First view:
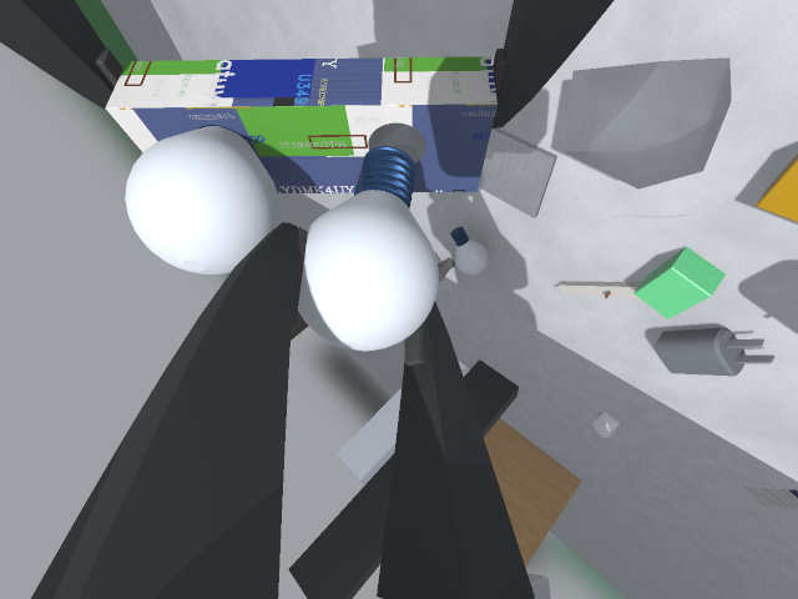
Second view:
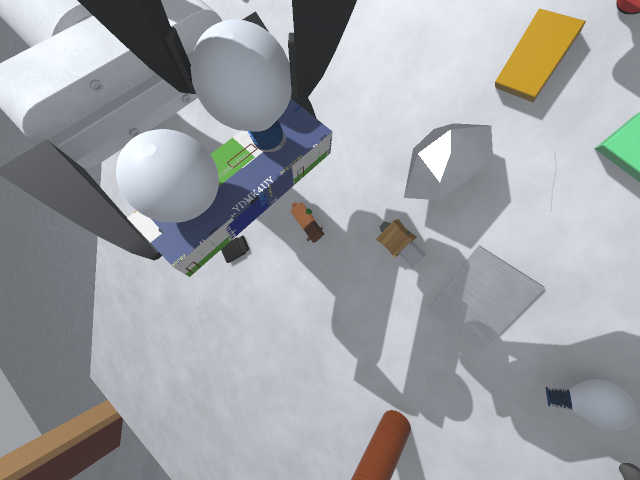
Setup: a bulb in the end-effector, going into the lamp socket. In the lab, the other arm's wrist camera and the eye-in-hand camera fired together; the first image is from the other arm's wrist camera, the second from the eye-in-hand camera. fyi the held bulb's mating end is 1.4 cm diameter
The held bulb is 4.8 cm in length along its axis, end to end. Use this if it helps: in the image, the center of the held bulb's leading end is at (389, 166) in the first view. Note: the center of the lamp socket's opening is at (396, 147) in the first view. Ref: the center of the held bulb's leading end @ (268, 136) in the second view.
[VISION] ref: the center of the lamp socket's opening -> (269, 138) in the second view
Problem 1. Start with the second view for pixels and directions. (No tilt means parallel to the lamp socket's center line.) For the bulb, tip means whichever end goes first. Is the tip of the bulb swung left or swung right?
It's swung right.
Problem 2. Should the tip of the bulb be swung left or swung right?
It should be swung left.
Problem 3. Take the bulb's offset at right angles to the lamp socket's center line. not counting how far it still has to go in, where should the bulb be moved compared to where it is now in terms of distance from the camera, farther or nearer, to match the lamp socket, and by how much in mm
farther, 2.5 mm
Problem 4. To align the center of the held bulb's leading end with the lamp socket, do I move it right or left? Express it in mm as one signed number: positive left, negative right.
-0.5
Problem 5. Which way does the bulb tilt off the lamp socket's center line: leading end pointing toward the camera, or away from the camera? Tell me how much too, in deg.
Away, 4°
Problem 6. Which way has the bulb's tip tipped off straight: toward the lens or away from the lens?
Away from the lens, by 4°.
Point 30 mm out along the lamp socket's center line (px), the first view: (395, 247)
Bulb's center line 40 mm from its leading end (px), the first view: (359, 308)
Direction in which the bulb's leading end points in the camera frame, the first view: [0.14, -0.90, 0.41]
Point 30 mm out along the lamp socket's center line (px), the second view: (258, 83)
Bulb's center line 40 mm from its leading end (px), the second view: (235, 60)
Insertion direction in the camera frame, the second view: [-0.04, 0.33, 0.94]
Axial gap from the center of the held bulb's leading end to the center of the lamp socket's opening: 4.6 mm
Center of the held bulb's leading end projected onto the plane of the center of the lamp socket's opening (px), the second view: (269, 143)
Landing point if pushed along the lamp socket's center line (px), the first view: (390, 152)
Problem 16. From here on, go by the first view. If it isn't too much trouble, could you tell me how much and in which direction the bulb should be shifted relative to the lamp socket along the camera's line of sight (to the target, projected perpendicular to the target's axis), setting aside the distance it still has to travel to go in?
1.9 mm toward the camera
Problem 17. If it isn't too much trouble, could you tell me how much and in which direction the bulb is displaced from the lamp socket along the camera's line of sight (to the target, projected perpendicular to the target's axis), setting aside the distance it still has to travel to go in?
1.9 mm away from the camera
